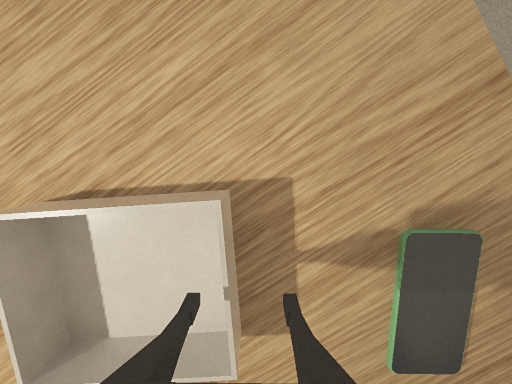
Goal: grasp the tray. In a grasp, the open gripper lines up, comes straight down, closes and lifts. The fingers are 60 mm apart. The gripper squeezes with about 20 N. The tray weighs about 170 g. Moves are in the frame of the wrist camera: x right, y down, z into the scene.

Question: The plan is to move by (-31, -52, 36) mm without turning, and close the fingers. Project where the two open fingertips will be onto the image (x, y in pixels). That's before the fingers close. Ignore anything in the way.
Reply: (175, 221) and (243, 221)

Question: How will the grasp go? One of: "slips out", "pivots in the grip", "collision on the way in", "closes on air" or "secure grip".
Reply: secure grip
